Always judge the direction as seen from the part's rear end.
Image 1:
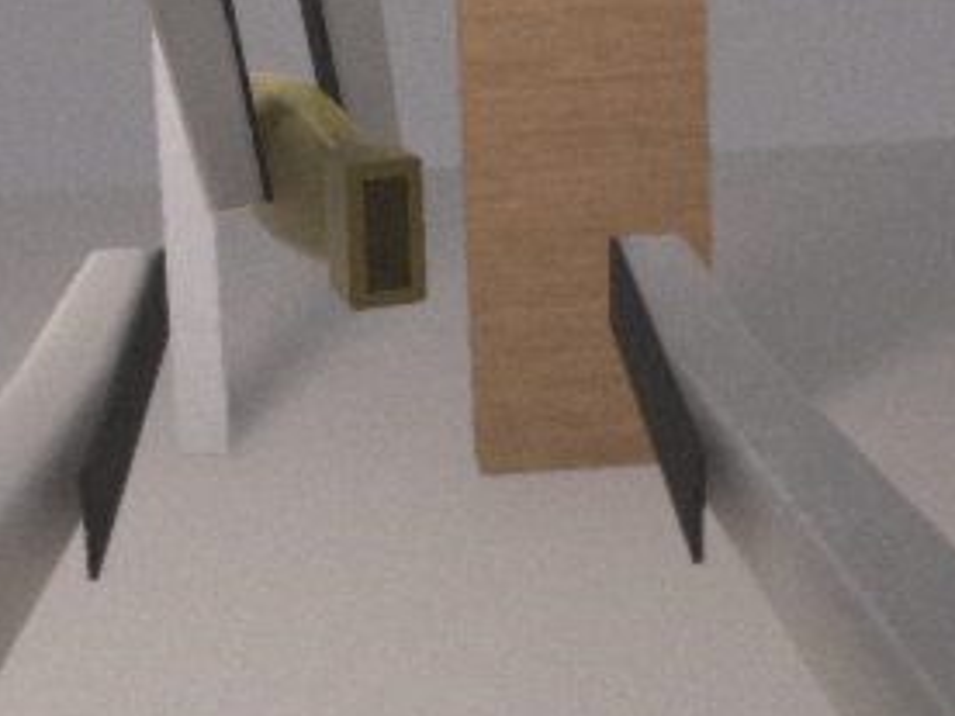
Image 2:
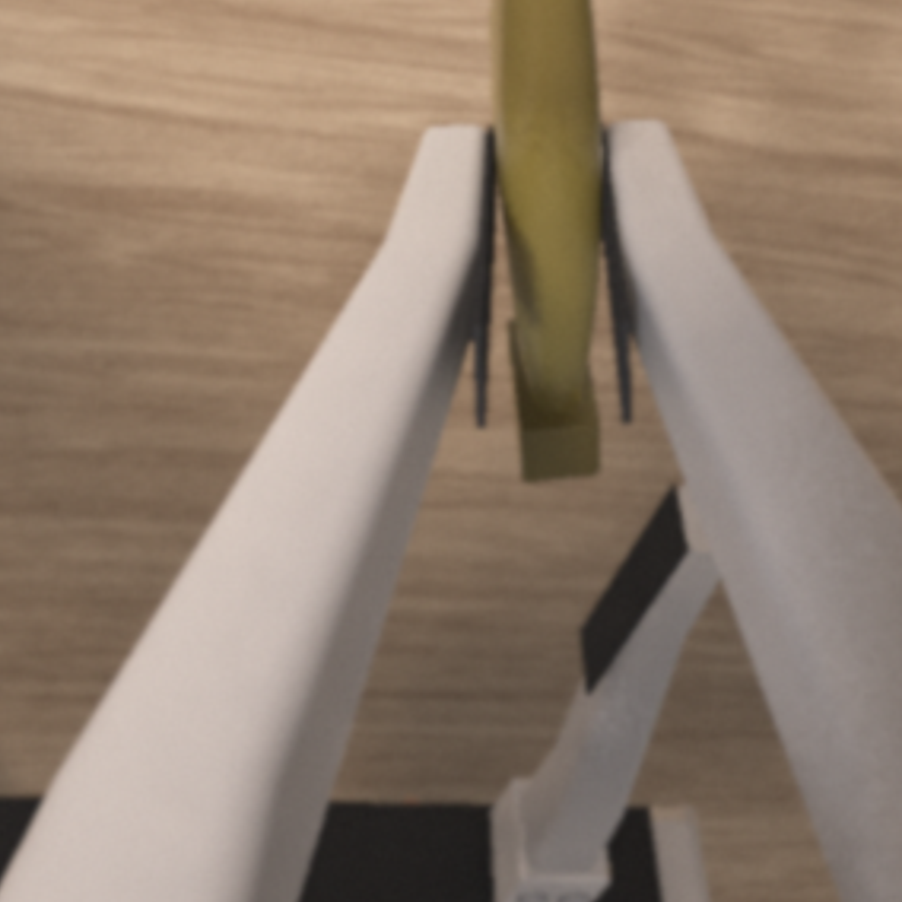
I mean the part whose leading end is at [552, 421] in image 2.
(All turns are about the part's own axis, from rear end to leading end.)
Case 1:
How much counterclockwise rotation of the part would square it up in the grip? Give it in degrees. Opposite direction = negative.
-6

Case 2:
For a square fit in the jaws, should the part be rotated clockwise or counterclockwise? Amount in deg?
clockwise, 6°
